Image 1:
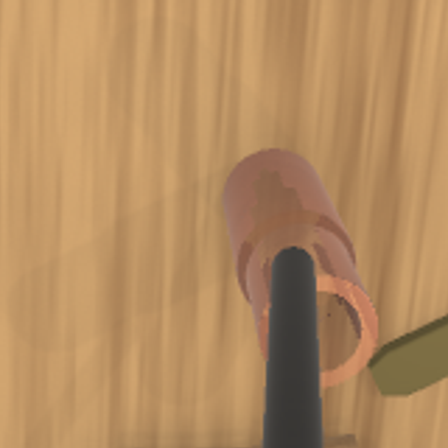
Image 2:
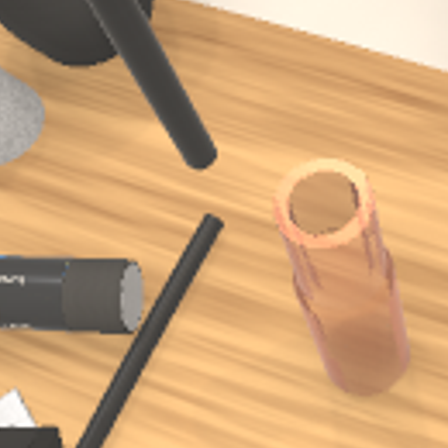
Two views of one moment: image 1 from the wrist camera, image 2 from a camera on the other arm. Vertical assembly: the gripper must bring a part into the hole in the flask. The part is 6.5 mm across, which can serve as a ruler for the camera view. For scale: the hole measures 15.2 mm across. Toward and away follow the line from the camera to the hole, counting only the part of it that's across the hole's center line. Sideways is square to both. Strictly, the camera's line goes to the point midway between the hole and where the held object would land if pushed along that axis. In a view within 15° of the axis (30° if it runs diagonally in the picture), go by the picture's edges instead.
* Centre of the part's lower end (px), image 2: (200, 154)
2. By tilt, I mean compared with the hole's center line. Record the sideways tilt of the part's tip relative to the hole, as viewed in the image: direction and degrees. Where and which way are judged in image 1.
Right, 5.9°
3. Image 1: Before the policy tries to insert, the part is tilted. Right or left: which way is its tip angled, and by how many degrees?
Right, 5.9 degrees
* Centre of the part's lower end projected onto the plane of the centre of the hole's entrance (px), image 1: (279, 224)
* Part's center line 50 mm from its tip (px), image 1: (292, 411)
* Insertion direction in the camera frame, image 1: [-0.12, -0.40, 0.91]
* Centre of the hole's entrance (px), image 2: (323, 202)
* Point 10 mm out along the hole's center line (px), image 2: (316, 178)
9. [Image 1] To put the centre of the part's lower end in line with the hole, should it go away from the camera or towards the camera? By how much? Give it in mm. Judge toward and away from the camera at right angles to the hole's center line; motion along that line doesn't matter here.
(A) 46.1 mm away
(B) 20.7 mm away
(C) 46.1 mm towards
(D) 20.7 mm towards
B
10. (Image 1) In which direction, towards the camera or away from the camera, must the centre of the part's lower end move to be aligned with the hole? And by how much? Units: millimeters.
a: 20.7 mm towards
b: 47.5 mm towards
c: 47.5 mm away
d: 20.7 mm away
d
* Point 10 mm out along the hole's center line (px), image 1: (326, 354)
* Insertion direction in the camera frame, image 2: [-0.02, 0.44, 0.90]
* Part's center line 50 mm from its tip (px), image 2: (122, 18)
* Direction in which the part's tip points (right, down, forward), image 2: [-0.01, 0.35, 0.94]
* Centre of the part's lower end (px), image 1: (293, 267)
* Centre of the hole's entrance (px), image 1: (318, 332)
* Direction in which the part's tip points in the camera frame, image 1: [-0.02, -0.41, 0.91]
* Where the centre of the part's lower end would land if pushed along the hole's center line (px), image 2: (224, 210)
